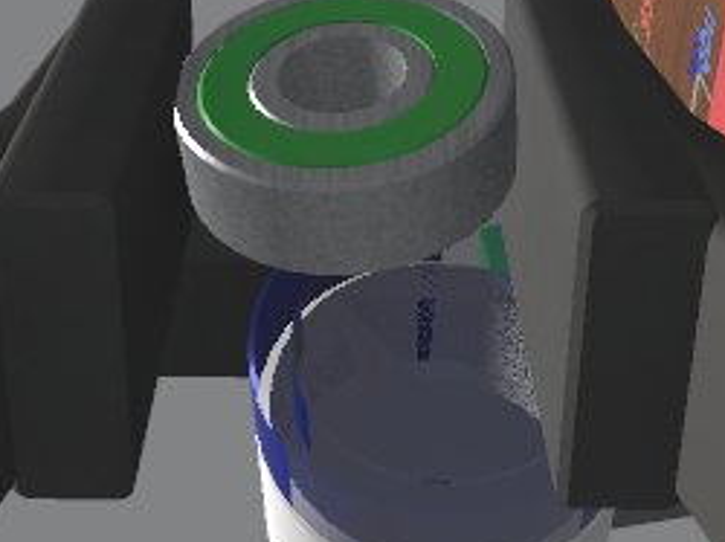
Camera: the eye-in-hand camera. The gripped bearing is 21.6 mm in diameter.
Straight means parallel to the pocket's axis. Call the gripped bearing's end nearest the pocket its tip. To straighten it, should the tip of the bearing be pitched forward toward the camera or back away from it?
The tip should be pitched back away from the camera.
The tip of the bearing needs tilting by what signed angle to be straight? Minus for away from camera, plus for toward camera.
-6°
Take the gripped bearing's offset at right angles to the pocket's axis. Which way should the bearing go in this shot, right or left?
It should go right.
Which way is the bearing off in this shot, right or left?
It's off to the left.
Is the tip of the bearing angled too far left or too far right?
Too far right
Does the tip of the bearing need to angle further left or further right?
Further left
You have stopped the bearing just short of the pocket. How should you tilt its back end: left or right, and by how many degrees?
Right, 5°
